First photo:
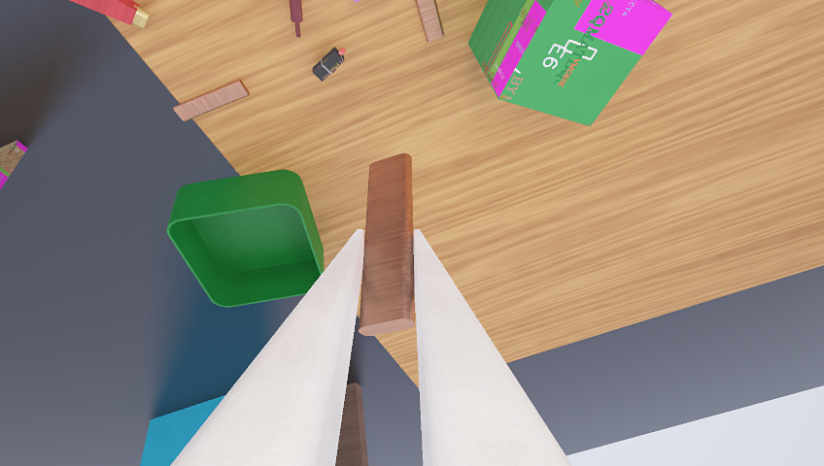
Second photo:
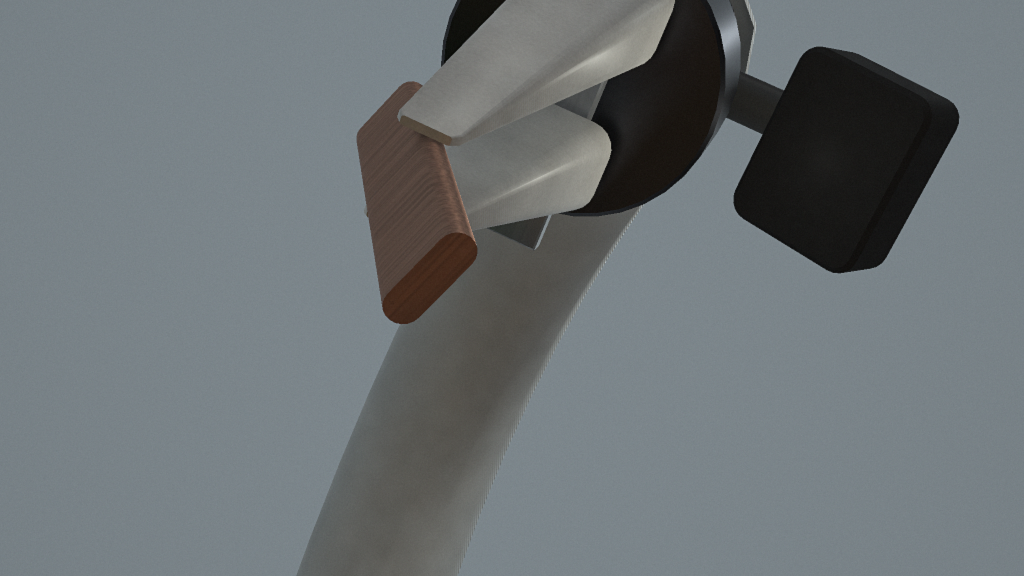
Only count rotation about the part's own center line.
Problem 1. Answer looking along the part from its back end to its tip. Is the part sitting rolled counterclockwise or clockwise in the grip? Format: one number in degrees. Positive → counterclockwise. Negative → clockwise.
23
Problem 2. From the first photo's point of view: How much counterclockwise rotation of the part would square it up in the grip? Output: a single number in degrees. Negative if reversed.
-23
